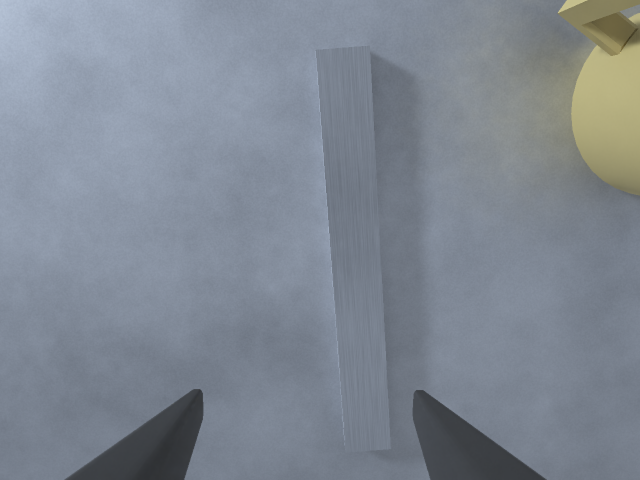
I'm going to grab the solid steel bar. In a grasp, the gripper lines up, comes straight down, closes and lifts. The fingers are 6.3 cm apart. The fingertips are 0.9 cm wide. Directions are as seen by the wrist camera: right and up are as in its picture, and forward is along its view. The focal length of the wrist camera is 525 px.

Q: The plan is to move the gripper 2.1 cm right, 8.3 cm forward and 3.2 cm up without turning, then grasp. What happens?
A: It's held firmly, and lifts cleanly.

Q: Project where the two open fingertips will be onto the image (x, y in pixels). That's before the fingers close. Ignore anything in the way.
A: [289, 277] and [426, 278]

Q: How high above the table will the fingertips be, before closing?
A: 0.7 cm

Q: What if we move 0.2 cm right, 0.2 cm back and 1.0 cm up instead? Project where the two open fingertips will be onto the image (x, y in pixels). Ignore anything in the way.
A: [207, 372] and [419, 373]

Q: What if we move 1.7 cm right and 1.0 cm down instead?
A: [259, 437] and [468, 437]

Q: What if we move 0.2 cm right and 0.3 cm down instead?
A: [208, 411] and [418, 412]

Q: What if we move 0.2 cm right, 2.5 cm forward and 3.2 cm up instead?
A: [225, 287] and [406, 289]

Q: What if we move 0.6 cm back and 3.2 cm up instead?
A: [198, 298] and [416, 299]

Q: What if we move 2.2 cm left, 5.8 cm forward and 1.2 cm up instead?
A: [180, 329] and [333, 330]

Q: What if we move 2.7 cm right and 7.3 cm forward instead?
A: [301, 351] and [444, 352]
